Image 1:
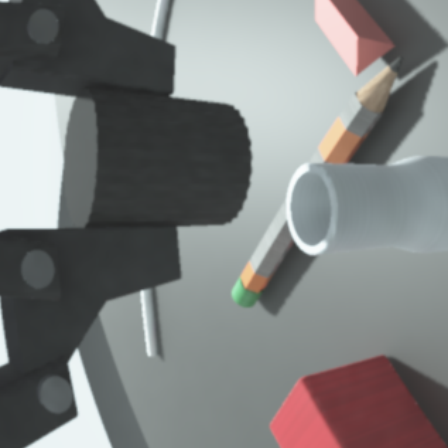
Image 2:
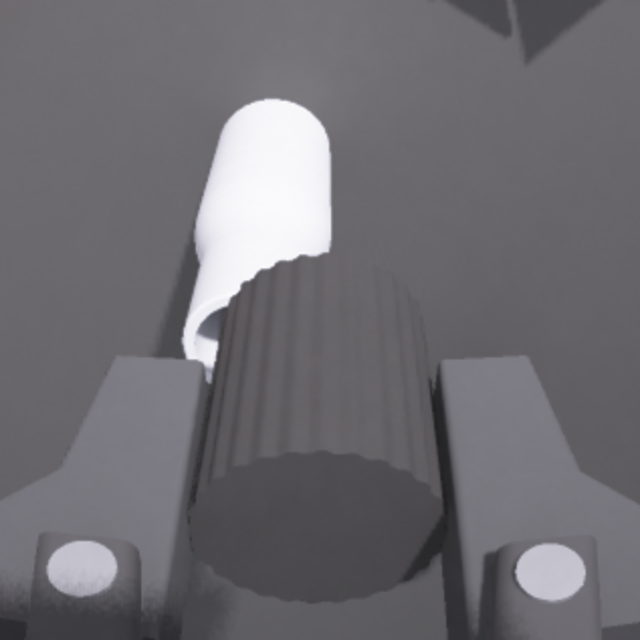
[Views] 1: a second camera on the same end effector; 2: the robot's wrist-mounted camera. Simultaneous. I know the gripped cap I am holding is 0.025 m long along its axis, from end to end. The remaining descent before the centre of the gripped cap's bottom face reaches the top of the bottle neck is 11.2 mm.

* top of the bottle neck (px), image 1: (309, 208)
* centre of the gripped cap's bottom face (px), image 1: (221, 164)
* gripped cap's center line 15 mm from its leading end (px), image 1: (140, 160)
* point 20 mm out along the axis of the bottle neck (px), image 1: (198, 212)
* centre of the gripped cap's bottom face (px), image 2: (322, 334)
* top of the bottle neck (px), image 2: (247, 346)
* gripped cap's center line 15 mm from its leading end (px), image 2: (319, 442)
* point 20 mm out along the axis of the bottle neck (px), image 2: (231, 462)
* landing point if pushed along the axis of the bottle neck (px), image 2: (322, 277)
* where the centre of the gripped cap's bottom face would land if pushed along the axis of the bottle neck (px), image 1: (276, 165)
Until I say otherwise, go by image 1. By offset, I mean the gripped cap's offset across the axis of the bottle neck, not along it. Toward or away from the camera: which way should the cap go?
Toward the camera
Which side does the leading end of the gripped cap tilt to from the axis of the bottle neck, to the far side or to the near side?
far side
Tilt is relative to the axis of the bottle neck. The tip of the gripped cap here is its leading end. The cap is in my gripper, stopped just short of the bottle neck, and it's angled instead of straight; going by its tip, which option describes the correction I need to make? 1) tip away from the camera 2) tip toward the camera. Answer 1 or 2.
2
